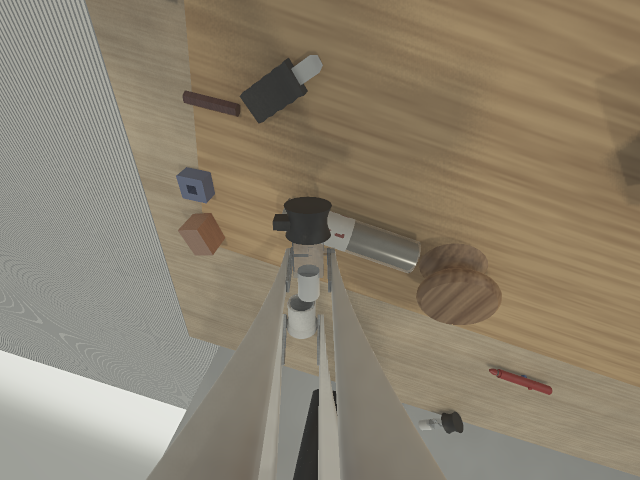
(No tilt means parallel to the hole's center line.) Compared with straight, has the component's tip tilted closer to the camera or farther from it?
Closer to the camera.
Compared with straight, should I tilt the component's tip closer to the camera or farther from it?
Farther from the camera.
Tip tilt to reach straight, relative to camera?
5° away from the camera.
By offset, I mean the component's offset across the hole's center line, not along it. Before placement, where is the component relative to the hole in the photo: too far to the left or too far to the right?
It's too far to the right.
